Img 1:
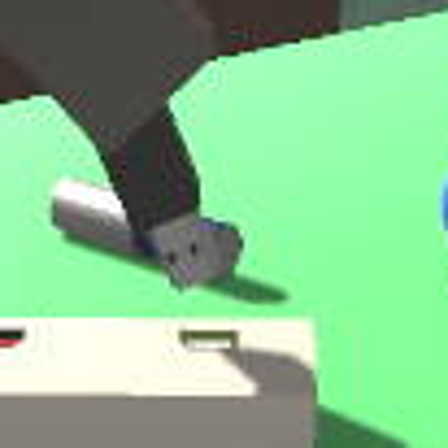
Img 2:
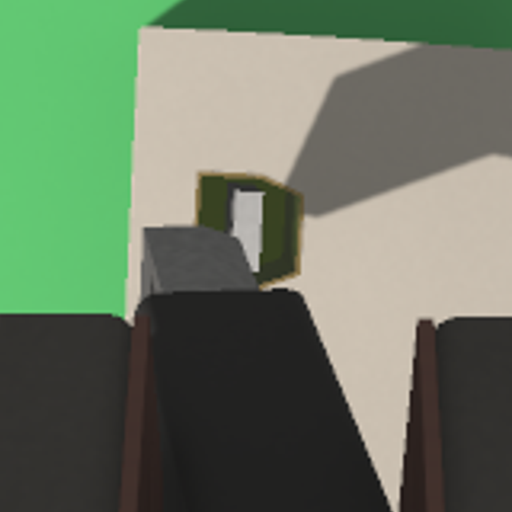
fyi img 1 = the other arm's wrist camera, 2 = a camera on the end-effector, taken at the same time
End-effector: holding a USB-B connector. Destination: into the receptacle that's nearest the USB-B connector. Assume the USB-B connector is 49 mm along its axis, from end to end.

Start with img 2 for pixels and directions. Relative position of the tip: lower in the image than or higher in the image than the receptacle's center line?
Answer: lower
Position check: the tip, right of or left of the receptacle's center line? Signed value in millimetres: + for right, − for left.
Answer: -5
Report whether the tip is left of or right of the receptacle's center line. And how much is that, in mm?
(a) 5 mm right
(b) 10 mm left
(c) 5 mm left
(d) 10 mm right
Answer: c
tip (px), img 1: (195, 275)
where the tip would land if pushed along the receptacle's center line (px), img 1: (194, 328)
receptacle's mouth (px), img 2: (248, 232)
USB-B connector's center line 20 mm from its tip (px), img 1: (146, 160)
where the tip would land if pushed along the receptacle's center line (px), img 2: (184, 259)
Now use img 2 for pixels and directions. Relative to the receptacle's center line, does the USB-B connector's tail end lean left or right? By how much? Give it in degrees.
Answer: right, 7 degrees
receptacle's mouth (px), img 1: (208, 339)
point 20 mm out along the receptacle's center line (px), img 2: (269, 257)
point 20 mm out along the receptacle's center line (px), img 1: (214, 209)
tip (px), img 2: (188, 271)
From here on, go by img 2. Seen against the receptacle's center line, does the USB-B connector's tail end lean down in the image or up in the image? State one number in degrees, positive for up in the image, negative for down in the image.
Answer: -23
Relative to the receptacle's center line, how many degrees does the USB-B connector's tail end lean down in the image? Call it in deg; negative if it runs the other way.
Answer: 23
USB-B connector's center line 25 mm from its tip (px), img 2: (250, 463)
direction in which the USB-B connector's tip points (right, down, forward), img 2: [-0.19, -0.60, 0.78]
